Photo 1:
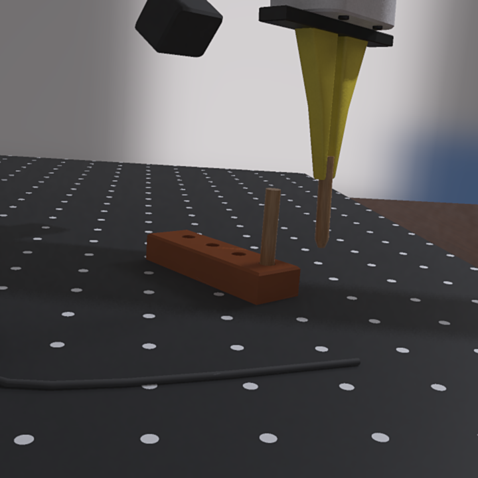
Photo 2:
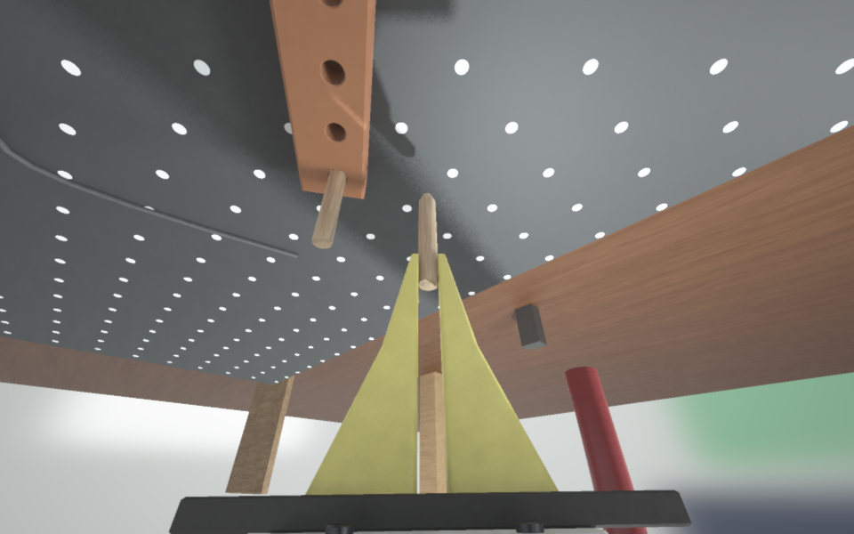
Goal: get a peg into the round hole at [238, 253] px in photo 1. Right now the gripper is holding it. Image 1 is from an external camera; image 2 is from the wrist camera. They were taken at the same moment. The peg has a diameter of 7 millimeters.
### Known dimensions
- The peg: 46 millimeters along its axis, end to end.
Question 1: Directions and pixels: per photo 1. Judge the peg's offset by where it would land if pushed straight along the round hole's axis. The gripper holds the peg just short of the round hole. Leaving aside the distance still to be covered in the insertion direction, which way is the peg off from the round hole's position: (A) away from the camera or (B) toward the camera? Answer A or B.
A
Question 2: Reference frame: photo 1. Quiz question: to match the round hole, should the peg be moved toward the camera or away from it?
Toward it
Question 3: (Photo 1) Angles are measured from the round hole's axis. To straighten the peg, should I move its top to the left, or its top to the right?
Top to the right
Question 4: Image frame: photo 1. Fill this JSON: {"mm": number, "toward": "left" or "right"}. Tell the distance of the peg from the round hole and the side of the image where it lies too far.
{"mm": 41.0, "toward": "right"}
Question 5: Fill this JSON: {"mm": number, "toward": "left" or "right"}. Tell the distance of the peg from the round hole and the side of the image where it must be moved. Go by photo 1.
{"mm": 41.0, "toward": "left"}
